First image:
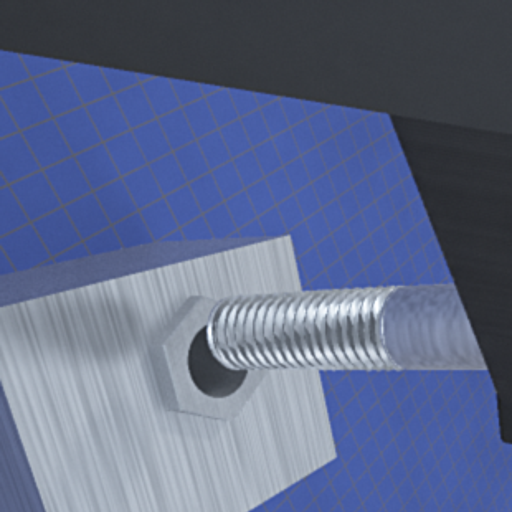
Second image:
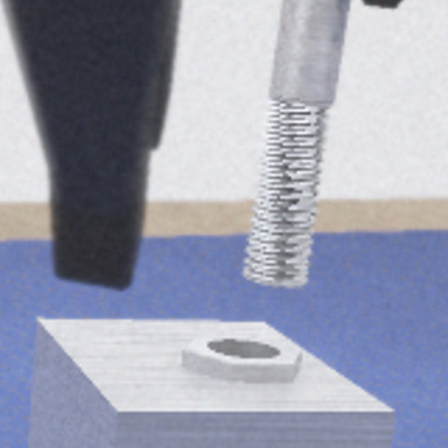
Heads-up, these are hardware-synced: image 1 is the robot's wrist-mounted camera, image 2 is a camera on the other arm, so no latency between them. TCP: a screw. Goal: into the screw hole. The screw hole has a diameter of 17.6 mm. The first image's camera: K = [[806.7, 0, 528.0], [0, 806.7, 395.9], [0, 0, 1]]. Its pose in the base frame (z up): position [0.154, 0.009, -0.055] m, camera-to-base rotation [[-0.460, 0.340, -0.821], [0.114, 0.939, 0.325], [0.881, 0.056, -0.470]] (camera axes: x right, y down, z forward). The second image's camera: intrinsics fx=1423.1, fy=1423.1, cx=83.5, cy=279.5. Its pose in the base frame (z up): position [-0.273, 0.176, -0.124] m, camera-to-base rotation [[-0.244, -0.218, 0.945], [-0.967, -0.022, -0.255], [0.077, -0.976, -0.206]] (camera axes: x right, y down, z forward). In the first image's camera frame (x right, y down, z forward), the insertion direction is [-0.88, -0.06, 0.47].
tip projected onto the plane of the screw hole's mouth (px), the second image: (267, 341)
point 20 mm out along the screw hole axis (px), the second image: (252, 266)

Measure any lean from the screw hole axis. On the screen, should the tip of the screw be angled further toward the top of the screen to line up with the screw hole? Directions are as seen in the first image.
Yes

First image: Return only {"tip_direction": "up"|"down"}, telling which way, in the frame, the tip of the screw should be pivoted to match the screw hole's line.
{"tip_direction": "up"}
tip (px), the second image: (274, 279)
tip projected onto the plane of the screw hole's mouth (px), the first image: (184, 331)
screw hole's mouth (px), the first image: (219, 360)
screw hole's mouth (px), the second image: (243, 348)
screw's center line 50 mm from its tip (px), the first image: (434, 327)
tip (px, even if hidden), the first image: (234, 332)
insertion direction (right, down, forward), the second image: [-0.08, 0.98, 0.21]

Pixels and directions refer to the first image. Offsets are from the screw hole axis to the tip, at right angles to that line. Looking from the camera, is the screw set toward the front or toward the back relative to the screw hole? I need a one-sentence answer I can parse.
It is set toward the front.

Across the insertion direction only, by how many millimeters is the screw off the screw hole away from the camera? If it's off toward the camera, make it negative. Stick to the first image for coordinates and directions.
-9.6 mm

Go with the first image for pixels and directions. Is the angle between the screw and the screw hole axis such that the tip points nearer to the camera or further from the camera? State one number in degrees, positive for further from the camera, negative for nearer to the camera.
-1.7

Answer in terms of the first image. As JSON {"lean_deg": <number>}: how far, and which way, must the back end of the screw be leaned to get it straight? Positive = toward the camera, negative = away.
{"lean_deg": 1.7}
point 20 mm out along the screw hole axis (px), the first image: (283, 363)
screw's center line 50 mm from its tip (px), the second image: (305, 72)

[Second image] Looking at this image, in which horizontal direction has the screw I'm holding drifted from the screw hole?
To the right.
